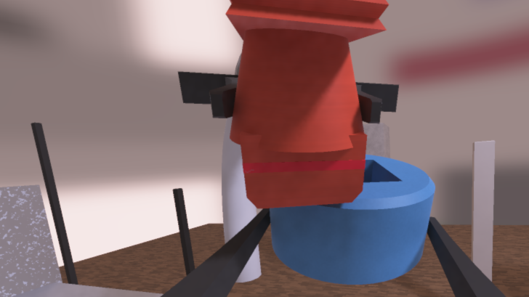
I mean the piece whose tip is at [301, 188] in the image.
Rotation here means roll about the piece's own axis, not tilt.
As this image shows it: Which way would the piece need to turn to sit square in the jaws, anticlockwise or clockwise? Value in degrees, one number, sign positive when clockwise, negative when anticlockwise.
5
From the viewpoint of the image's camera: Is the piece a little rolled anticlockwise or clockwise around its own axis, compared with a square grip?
anticlockwise
